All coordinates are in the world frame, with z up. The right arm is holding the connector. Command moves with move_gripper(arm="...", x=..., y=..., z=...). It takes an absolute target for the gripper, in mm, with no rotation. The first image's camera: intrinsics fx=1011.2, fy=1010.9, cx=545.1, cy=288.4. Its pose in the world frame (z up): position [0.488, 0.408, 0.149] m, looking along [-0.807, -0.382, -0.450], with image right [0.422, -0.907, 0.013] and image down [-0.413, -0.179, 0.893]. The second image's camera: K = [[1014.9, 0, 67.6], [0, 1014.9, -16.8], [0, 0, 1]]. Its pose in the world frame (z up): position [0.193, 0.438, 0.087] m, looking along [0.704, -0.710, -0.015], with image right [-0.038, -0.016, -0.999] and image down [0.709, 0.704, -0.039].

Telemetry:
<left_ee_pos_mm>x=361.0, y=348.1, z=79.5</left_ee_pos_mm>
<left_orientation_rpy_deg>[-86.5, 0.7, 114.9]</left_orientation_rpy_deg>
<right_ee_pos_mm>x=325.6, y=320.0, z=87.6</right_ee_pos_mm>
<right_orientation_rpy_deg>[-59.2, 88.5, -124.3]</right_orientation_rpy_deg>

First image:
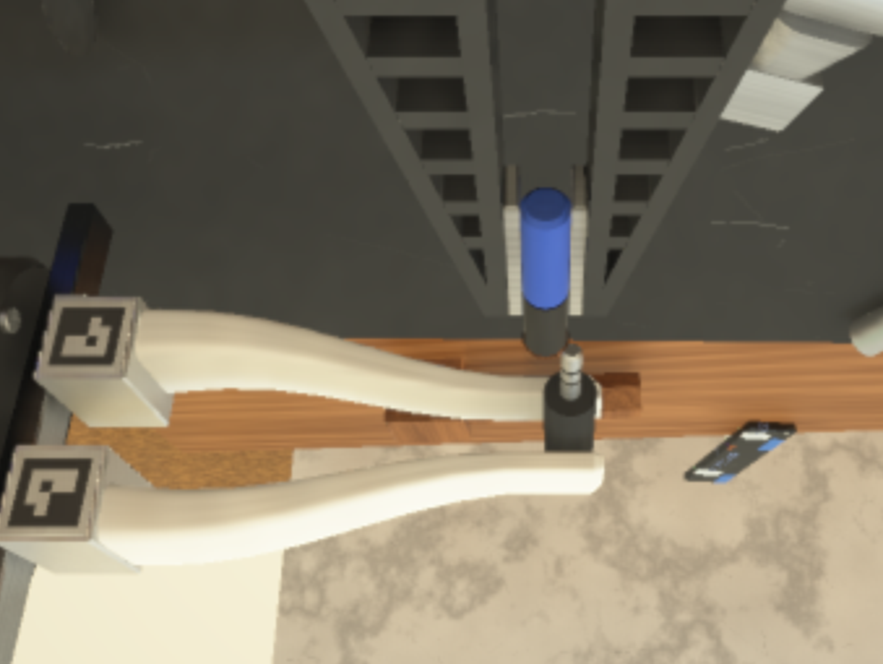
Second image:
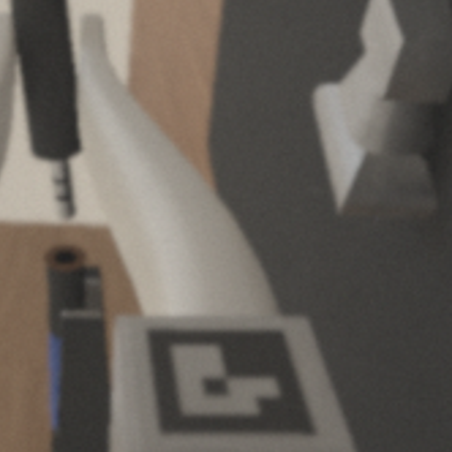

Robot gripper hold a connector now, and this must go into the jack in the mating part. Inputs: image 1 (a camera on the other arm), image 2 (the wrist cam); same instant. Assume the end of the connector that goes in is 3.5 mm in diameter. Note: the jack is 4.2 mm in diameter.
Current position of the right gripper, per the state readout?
x=325.6, y=320.0, z=87.6

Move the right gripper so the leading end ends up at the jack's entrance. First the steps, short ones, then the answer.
Now at x=325.6, y=320.0, z=87.6
Move by x=3.2, y=6.4, z=0.0
x: 325.6 + 3.2 = 328.8
y: 320.0 + 6.4 = 326.4
z: 87.6 + 0.0 = 87.6
Final answer: move_gripper(arm="right", x=328.8, y=326.4, z=87.6)

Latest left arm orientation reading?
[-86.5, 0.7, 114.9]
